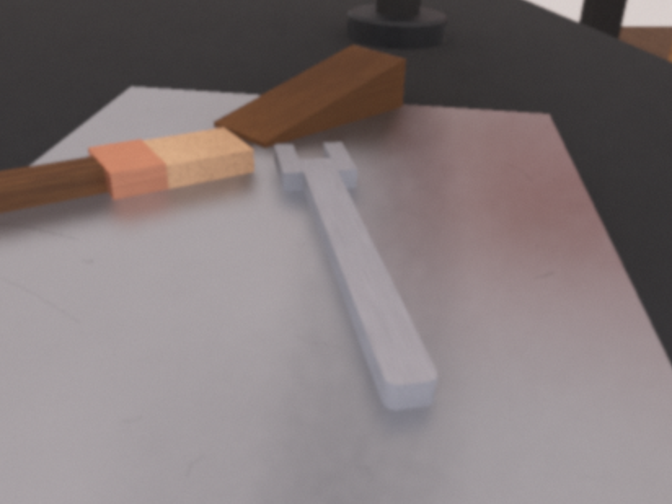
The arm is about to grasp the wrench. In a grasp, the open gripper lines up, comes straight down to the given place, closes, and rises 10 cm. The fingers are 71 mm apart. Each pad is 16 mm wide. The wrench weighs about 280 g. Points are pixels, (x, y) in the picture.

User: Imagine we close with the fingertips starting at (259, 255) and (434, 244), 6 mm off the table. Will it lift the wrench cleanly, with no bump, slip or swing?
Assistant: Yes
